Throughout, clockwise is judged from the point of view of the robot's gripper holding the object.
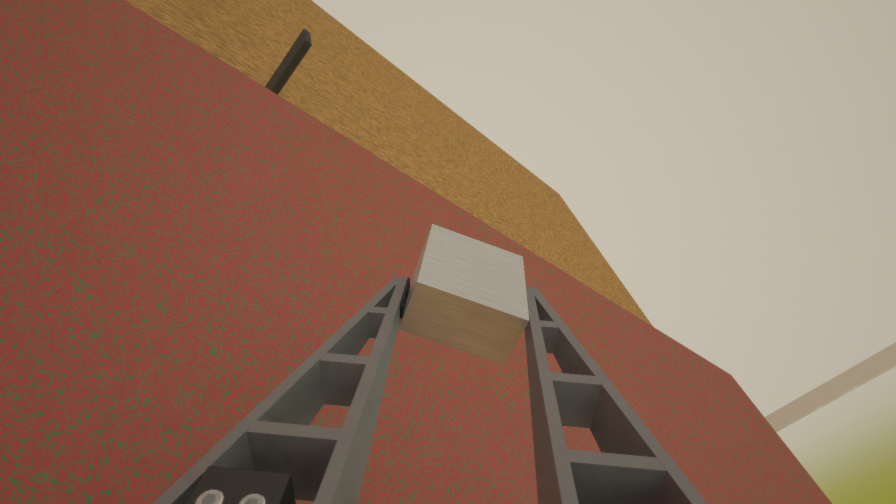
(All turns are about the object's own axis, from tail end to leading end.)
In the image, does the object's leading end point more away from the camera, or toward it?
Away

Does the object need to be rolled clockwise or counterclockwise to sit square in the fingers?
Counterclockwise
